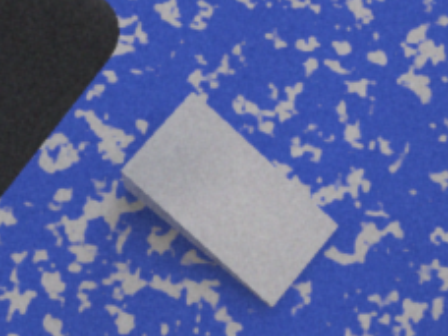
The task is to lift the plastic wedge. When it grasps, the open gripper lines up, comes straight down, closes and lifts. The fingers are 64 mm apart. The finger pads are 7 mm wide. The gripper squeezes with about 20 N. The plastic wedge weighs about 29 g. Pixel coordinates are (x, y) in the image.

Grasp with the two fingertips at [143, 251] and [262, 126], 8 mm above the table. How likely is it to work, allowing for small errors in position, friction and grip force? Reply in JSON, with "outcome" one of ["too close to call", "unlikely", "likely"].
{"outcome": "likely"}
